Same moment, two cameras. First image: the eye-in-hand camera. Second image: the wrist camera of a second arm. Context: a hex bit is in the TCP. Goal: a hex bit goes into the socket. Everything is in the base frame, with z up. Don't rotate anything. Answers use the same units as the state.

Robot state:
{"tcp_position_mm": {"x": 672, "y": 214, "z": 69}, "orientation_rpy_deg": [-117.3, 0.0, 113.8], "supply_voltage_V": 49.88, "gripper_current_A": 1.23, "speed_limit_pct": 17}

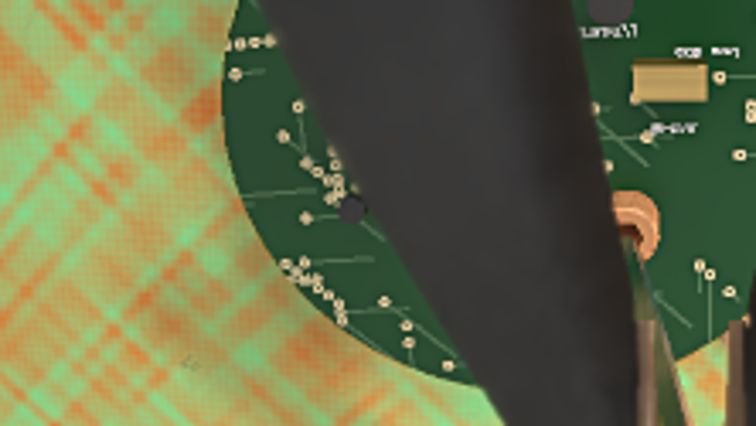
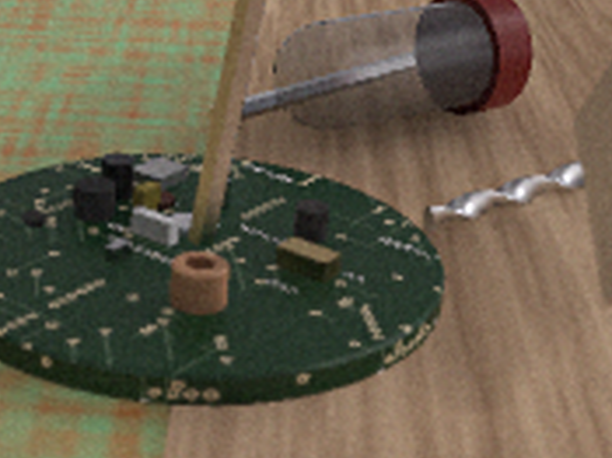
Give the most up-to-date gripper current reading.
1.23 A
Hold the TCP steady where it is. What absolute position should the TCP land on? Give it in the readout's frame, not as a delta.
{"x": 672, "y": 214, "z": 69}
